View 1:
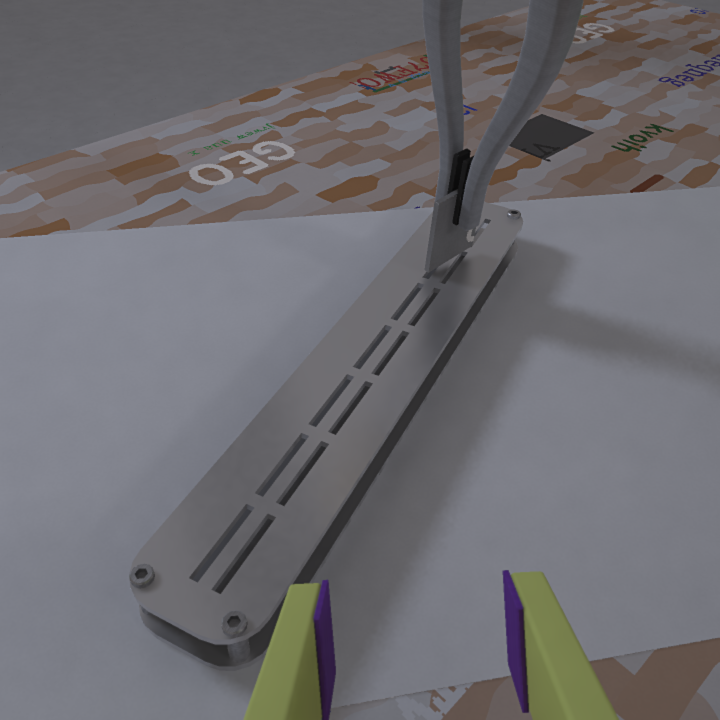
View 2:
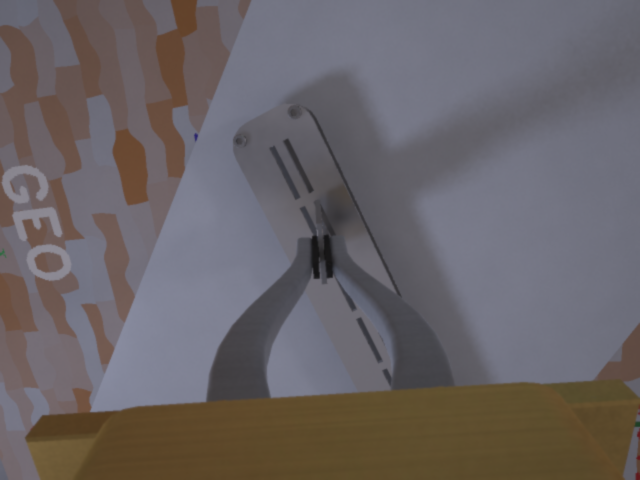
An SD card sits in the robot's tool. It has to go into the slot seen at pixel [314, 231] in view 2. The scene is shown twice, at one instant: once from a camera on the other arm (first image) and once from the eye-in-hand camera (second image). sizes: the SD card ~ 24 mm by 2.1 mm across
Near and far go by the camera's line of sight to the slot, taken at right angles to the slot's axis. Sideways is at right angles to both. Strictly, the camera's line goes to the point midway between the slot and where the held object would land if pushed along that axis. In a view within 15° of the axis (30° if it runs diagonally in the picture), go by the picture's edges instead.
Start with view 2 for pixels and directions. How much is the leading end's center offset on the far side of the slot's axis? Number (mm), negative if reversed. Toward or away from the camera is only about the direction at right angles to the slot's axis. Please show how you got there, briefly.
View 2: leading end at (320,226), slot at (314,231)
View 1: leading end at (448,258), slot at (437,262)
Let g be the gap along the axis, d the offset away from view 2's camera, and s the offset to the right in view 2
s ≈ 1.0 mm
In view 2 it looks -3.1 mm out along the axis: 0.28 g + 0.96 d - 0.01 s = -3.1
In view 1 it looks 2.0 mm out along the axis: 0.84 g - 0.19 d - 0.51 s = 2.0
Solving: g = 2.1 mm, d = -3.8 mm
Final answer: -3.8

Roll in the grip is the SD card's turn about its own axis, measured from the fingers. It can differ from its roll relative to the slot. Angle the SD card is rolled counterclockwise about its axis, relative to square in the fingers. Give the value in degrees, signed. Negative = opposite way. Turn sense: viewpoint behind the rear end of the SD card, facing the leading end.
1

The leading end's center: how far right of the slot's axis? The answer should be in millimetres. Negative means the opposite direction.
1.0

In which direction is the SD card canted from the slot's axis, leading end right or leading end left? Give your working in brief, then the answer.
Leading end at (320,226)
30 mm back along its center line: (321,252)
If it were straight, that would be at (310,246)
The difference has a component of 12.8 px right
At about 2.73 px/mm, that's 12.8 / 2.73 = 4.7 mm
Its rear end leans asin(4.7 / 30) = 9° that way, so its leading end points left
Final answer: Left

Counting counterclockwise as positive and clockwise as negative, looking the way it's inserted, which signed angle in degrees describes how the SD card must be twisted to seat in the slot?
22°

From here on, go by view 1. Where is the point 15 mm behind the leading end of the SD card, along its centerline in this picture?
(454,227)

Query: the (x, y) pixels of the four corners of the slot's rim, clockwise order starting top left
(446,246), (452,248), (428,279), (422,277)

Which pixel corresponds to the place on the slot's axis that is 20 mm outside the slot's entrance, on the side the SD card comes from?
(443,216)

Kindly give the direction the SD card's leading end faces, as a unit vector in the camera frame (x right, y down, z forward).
[-0.04, 0.64, 0.77]

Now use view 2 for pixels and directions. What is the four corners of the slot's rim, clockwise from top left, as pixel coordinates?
(299,208), (304,205), (329,255), (324,257)

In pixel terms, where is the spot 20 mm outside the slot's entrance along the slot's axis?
(308,244)

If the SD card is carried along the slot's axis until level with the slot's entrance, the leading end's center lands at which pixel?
(320,225)

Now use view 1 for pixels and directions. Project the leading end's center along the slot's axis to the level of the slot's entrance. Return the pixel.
(448,262)
